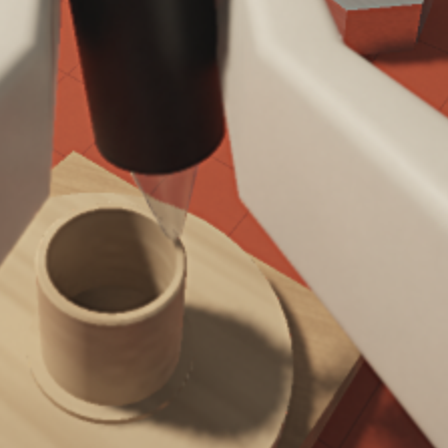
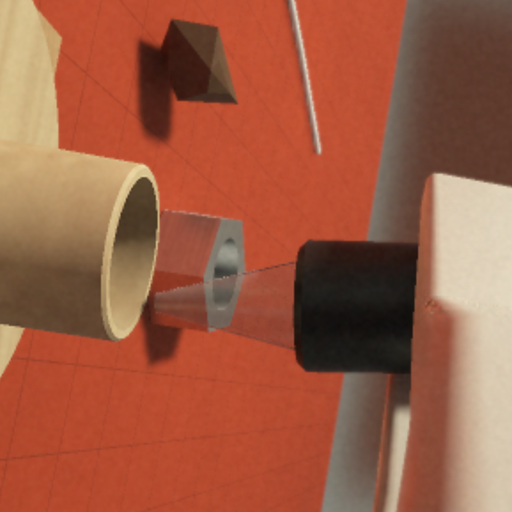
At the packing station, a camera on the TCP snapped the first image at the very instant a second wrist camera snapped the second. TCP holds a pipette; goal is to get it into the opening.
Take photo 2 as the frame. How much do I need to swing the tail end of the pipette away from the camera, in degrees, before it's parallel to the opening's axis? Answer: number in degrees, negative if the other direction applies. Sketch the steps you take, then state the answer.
If it were straight, the pipette would be seen about 77° from end-on
It's seen about 75° from end-on
Its tail end leans 77 - 75 = 2° nearer to the camera, so its tip points further from the camera
Final answer: 2
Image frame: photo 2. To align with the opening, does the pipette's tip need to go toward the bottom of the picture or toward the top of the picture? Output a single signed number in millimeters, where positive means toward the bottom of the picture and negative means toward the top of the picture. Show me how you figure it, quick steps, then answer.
Tip at [156, 302], opening at [135, 254]
Gap along the axis ≈ 1.5 mm
Pushed straight in, it lands at [143, 300]
Its miss has a component of 44.4 px toward the bottom of the picture
Scale that way ≈ 8.36 px/mm
Offset = 44.4 / 8.36 = 5.3 mm
Final answer: -5.3
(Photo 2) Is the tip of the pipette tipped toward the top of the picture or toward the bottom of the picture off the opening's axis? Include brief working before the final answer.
Tip at [156, 302]
30 mm back along its center line: [398, 307]
If it were straight, that would be at [395, 340]
The difference has a component of 33.1 px toward the top of the picture
At about 7.78 px/mm, that's 33.1 / 7.78 = 4.3 mm
Its tail end leans asin(4.3 / 30) = 8° that way, so its tip points toward the bottom of the picture
Final answer: Down
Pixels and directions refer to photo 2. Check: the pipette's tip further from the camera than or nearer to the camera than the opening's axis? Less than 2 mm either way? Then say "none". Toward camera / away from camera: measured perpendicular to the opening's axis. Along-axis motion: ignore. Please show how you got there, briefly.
Photo 2: tip at [156, 302], opening at [135, 254]
Photo 1: tip at [173, 233], opening at [111, 257]
Let g be the gap along the axis, d the offset away from photo 2's camera, and s the offset downward in photo 2
s ≈ 5.3 mm
In photo 2 it looks 3.3 mm out along the axis: 0.97 g + 0.25 d - 0.01 s = 3.3
In photo 1 it looks 8.5 mm across the axis (right is positive): 0.57 d + 0.82 s = 8.5
Solving: g = 1.6 mm, d = 7.3 mm
Final answer: Further
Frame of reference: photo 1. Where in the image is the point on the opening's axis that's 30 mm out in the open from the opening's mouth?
[112, 88]
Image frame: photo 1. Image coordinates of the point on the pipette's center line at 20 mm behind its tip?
[158, 120]
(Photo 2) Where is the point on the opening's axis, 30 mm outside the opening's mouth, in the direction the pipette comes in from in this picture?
[392, 297]
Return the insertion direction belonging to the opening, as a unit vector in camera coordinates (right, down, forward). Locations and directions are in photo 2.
[-0.98, -0.16, -0.13]
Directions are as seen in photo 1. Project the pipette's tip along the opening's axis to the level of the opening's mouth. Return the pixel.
[173, 240]
